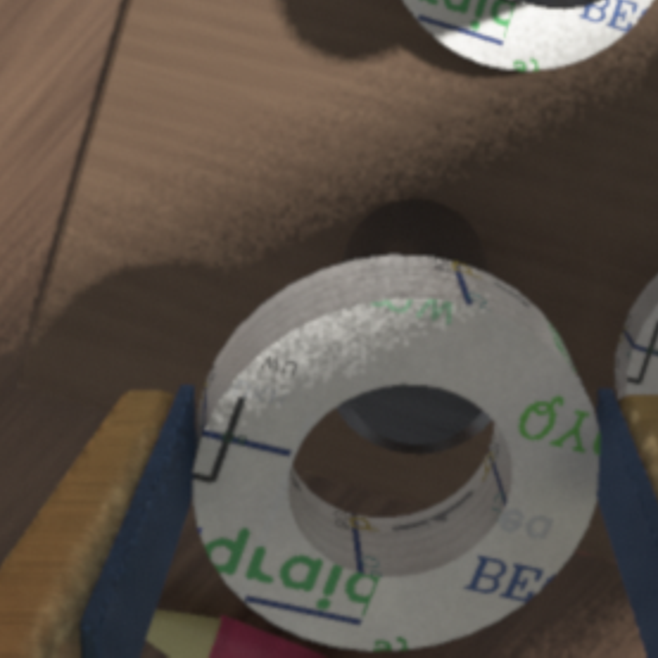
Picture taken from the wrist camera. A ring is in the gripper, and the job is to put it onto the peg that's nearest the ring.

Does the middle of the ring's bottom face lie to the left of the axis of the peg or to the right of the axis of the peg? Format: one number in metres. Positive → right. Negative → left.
-0.0031
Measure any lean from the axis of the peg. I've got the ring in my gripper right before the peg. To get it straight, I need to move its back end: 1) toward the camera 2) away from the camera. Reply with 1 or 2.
1
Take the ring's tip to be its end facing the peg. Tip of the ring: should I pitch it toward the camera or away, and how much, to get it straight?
Away, 13°
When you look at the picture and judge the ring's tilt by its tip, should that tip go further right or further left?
The tip should go further right.
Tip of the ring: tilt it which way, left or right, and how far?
7° to the right
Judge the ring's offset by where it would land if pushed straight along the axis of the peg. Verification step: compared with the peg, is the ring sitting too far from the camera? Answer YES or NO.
YES
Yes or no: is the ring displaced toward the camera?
No
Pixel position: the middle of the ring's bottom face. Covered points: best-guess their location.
[390, 428]
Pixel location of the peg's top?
[418, 368]
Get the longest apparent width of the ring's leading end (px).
384 px
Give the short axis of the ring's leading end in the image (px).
327 px
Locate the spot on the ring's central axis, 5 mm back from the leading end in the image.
[396, 456]
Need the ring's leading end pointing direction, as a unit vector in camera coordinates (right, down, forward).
[-0.12, -0.32, 0.94]
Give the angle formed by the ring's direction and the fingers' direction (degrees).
11°
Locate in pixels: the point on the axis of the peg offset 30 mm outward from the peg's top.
[422, 473]
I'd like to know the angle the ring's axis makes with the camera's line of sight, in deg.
34°
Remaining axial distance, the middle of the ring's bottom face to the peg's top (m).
0.0078 m
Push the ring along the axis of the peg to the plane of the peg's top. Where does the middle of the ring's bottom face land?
[391, 404]
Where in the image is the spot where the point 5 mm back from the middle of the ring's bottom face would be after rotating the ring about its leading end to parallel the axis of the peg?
[390, 446]
